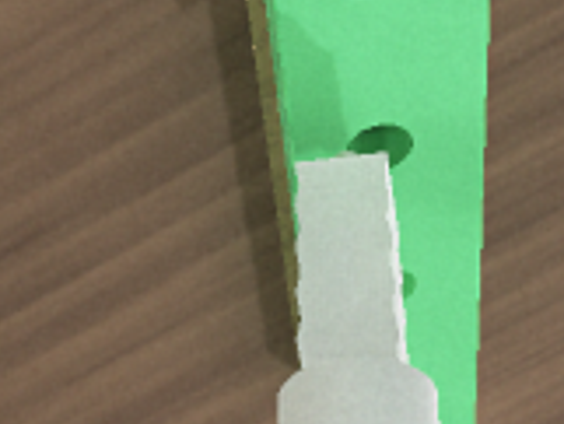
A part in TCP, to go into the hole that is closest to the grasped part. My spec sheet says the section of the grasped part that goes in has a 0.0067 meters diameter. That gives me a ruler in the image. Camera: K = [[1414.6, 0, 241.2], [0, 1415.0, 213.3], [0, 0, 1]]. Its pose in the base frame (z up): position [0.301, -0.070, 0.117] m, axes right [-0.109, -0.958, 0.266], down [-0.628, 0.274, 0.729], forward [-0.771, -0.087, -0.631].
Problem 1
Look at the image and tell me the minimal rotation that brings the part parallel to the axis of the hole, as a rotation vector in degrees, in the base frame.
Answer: [8, -2, 0]
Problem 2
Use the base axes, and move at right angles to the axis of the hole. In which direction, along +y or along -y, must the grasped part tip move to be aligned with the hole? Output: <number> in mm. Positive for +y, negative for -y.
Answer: -4
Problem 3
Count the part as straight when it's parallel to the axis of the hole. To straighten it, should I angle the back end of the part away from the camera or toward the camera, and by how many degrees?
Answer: Away from the camera, 3.4 degrees
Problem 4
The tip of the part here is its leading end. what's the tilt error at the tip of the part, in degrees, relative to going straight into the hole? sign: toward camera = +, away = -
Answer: -3.4°
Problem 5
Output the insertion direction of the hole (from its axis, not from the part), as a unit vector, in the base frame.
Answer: [0.00, -0.14, -0.99]
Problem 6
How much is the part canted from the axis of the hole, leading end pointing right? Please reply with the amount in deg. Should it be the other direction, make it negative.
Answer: 7.9
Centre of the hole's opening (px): [379, 148]
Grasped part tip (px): [346, 160]
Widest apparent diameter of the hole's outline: 69 px
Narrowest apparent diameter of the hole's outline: 45 px
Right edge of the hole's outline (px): [412, 139]
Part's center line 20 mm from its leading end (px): [353, 303]
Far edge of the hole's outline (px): [384, 169]
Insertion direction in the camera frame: [-0.13, -0.76, 0.64]
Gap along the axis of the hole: 2 mm
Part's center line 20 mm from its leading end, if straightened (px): [381, 305]
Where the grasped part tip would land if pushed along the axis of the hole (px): [343, 150]
